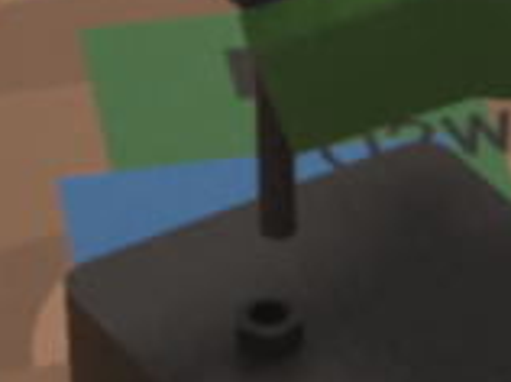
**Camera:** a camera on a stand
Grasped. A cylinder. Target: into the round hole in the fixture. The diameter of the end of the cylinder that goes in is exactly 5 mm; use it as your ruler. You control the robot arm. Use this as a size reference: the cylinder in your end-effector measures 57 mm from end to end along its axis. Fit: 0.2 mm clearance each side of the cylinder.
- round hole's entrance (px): (269, 313)
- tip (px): (277, 228)
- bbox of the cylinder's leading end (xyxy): [258, 217, 296, 239]
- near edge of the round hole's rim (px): (269, 325)
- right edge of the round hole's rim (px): (289, 312)
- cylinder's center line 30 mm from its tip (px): (272, 37)
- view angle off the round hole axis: 53°
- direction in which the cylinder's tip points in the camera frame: [-0.01, 0.82, 0.57]
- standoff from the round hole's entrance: 13.0 mm
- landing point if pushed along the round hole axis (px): (279, 308)
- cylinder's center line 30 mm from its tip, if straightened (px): (272, 37)
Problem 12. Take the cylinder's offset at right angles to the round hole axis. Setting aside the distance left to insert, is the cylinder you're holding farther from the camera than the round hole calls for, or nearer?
Farther
